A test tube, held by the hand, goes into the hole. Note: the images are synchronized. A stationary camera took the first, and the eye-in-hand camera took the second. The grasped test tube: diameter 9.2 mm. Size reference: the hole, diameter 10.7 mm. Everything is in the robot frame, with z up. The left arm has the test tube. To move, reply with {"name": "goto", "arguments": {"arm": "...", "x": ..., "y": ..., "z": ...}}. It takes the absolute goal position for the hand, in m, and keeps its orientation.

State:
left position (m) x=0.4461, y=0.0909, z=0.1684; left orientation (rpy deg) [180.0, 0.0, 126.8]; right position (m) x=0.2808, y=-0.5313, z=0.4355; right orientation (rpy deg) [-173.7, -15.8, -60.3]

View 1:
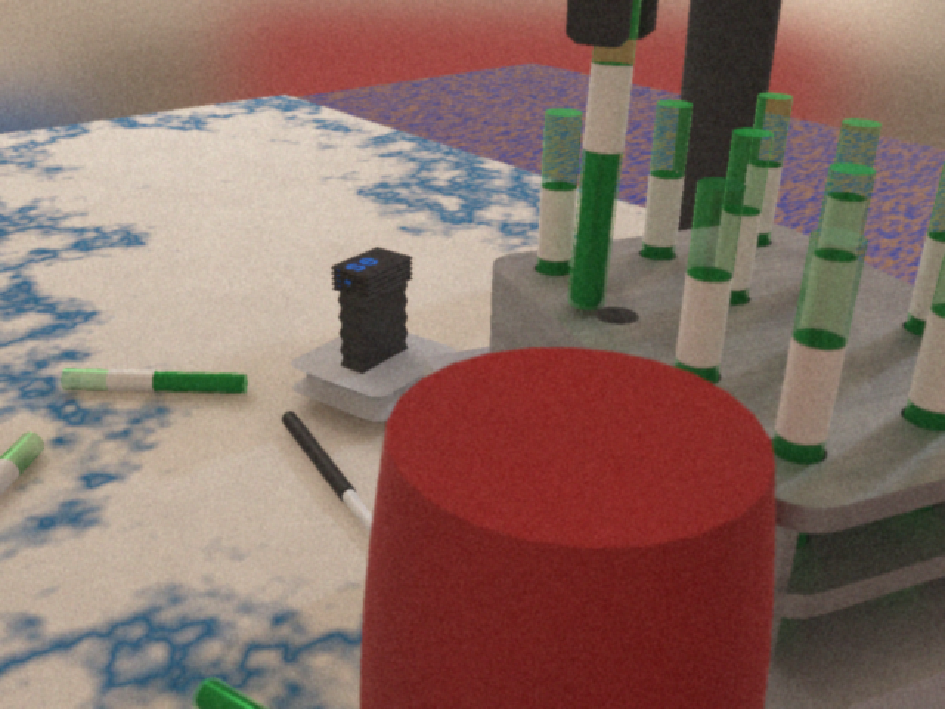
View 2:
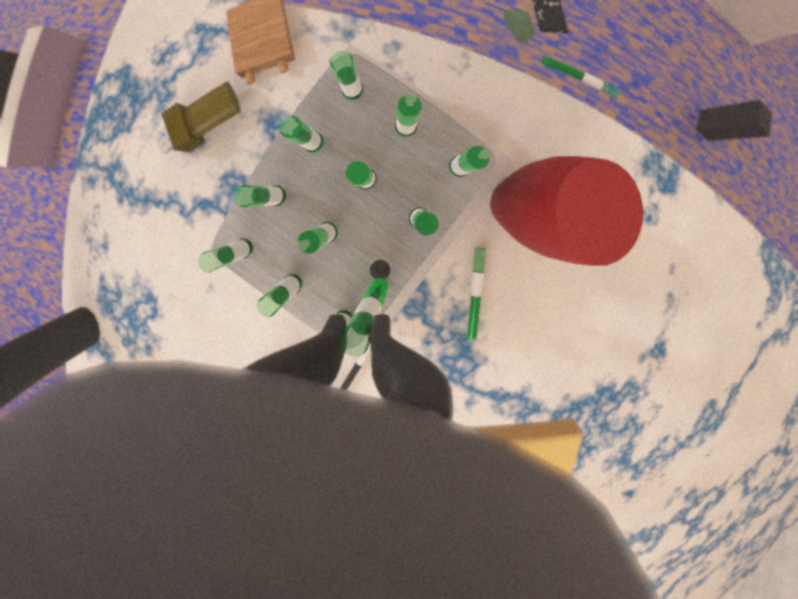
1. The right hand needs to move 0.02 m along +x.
{"name": "goto", "arguments": {"arm": "right", "x": 0.3008, "y": -0.5313, "z": 0.4355}}
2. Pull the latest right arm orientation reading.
[-173.7, -15.8, -60.3]
